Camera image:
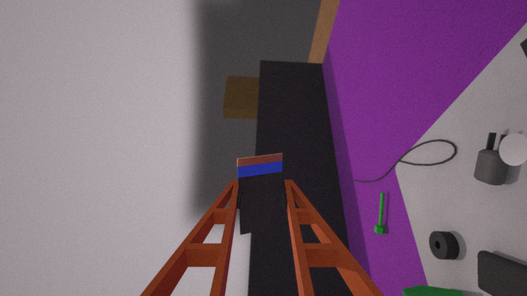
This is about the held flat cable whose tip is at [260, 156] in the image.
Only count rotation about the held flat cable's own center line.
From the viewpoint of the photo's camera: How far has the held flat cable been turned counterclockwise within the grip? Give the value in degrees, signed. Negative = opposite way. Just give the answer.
+17
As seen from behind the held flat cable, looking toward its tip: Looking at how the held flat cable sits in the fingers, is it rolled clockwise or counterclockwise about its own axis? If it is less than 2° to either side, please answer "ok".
clockwise
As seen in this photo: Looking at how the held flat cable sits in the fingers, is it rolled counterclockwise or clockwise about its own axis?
counterclockwise
